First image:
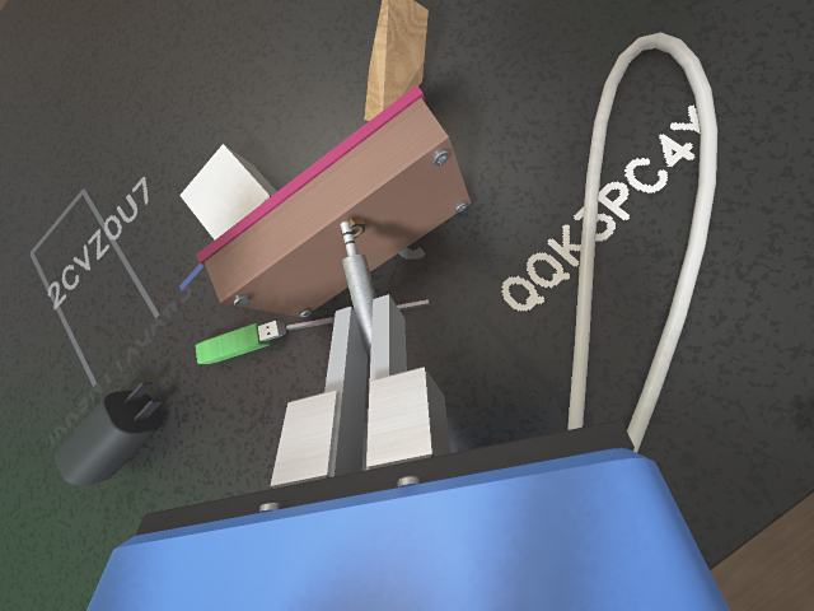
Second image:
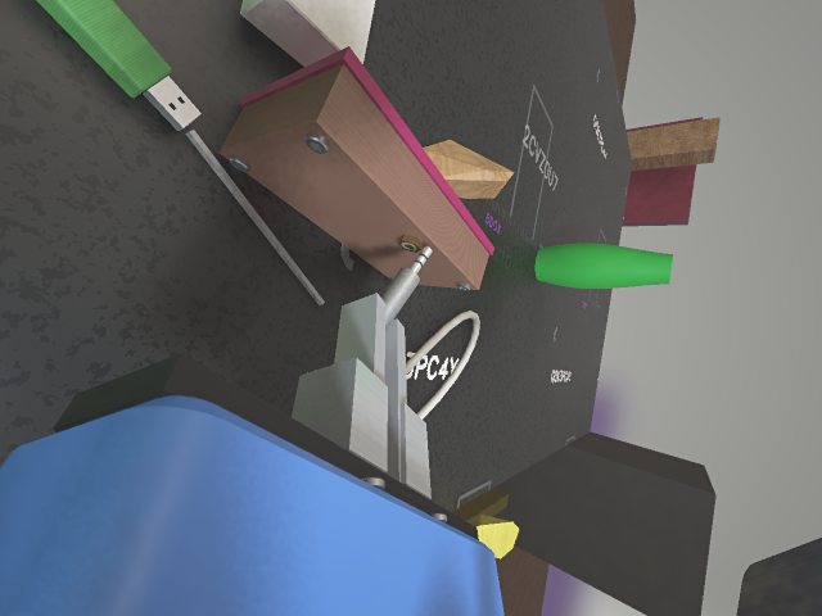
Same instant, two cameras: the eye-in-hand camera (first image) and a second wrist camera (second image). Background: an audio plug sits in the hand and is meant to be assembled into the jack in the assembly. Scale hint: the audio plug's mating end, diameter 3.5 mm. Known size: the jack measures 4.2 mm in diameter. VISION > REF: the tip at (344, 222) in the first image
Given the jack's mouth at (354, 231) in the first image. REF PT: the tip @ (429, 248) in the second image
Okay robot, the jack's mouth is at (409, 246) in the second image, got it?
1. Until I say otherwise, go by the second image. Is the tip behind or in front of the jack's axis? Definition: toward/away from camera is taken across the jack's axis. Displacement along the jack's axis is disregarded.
In front
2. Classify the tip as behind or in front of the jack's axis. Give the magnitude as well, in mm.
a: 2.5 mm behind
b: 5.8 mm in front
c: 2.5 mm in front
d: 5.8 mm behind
b
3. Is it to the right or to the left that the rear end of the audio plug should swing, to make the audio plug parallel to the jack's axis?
Right
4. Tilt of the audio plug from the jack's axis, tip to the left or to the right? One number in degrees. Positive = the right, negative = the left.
15
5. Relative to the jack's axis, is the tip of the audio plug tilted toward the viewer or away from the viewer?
Away
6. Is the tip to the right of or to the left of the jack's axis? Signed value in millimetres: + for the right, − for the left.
7.7
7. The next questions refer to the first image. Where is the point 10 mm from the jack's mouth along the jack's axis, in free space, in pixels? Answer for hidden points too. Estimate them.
(365, 251)
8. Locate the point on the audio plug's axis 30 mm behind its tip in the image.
(364, 301)
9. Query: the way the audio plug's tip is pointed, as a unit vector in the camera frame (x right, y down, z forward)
[-0.26, -0.96, 0.11]
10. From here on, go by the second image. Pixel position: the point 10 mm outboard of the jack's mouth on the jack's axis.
(401, 268)
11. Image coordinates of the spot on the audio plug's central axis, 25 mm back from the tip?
(394, 297)
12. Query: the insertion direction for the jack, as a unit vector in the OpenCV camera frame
[0.30, -0.92, 0.24]
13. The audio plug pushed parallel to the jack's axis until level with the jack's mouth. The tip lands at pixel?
(429, 247)
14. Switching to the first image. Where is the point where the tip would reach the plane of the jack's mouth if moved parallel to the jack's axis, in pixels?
(344, 221)
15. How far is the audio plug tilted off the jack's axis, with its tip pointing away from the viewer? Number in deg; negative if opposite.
-9
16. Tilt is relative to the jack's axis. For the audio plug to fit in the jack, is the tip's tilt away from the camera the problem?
No
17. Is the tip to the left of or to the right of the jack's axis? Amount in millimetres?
Left, 1.6 mm
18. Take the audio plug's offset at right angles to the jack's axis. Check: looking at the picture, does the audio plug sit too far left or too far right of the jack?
Too far left
